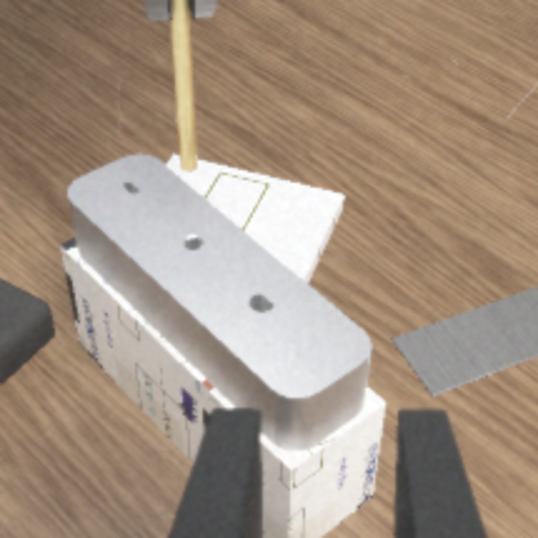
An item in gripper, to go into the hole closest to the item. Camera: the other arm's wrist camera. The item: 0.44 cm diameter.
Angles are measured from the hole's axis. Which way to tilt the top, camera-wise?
Toward the camera.
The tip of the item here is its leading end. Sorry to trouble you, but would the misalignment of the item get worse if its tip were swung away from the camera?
No
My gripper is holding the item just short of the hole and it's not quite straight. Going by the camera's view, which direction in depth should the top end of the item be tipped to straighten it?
Toward the camera
